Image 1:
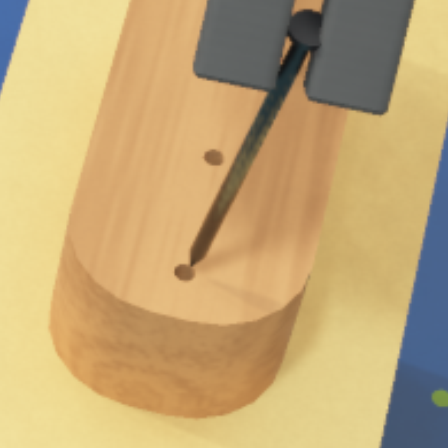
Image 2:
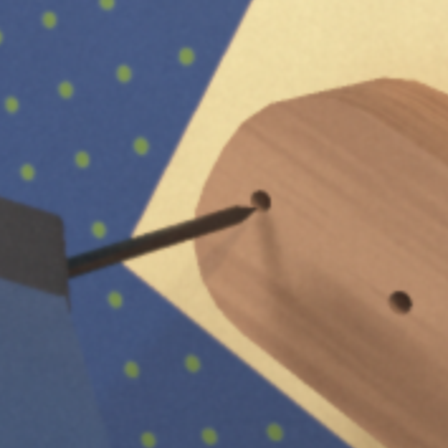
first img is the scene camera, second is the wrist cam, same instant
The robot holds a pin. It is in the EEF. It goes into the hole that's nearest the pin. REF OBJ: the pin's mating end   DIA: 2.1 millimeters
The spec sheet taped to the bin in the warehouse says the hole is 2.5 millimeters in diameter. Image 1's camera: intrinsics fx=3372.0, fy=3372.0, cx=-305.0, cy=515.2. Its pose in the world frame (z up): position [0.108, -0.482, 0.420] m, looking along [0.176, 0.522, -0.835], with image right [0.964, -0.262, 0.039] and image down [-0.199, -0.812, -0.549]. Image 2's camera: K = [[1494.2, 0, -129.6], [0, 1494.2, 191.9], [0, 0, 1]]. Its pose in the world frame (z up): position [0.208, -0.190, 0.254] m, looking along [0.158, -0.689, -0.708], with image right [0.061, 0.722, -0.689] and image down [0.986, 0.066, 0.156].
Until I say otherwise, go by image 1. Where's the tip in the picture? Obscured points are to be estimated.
(191, 265)
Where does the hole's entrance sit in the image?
(184, 272)
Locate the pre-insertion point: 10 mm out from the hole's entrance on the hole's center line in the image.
(198, 218)
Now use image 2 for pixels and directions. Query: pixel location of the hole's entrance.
(260, 201)
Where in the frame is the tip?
(255, 209)
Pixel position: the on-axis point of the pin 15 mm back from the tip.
(162, 238)
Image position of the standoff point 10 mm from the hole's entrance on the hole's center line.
(211, 217)
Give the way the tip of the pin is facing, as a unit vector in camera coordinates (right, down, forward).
[0.78, -0.19, 0.60]
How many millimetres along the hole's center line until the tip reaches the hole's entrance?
1 mm
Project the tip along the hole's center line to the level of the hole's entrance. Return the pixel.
(260, 207)
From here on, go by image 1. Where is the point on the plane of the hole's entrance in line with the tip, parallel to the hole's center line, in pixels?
(189, 271)
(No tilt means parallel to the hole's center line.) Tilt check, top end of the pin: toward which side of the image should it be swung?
Left
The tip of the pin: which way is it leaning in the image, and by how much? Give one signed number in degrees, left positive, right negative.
7°
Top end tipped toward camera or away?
toward
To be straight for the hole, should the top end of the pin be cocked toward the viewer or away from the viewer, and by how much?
Away from the viewer, 5°
